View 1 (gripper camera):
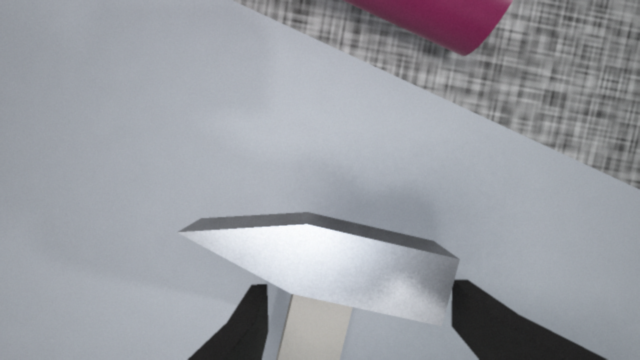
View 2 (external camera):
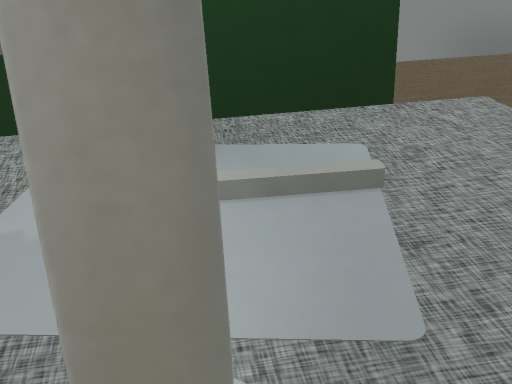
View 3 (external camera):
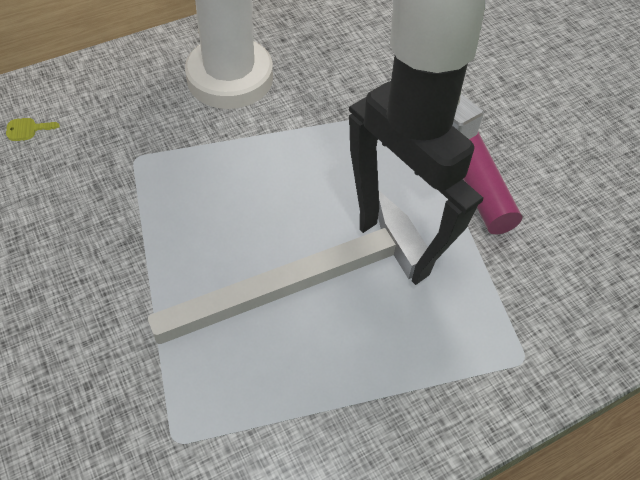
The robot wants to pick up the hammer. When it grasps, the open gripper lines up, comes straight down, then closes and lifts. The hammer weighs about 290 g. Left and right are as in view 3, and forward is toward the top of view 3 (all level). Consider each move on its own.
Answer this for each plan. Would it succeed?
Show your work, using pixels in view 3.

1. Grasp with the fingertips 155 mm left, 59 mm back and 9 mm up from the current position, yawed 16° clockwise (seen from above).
Open fingertips: (194, 273) and (218, 336)
Their height above the table: 21 mm
Way in: clear.
Between the pads: nothing. They close 4 mm short of it.
Answer: No.

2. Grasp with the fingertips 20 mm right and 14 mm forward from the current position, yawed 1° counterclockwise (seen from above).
Open fingertips: (392, 216) and (441, 261)
Their height above the table: 13 mm
Way in: a finger hits the hammer at (386, 214).
Answer: No.

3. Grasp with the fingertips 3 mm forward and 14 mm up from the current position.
Open fingertips: (371, 216) and (420, 264)
Their height above the table: 27 mm
Way in: clear.
Between the pads: nothing. They close 5 mm short of it.
Answer: No.

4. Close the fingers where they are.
Open fingertips: (370, 228) and (418, 275)
Their height above the table: 12 mm
Way in: clear.
The fingers overlap it by 10 mm from their tips.
Width at the pads: 51 mm
Once gripped, the pads press on it about 15° from head-on.
Weight: about 290 g
Center of mass: (384, 244), 12 mm horizontally from the middle of where it's gripped
The pads can hold that.
Answer: Yes.
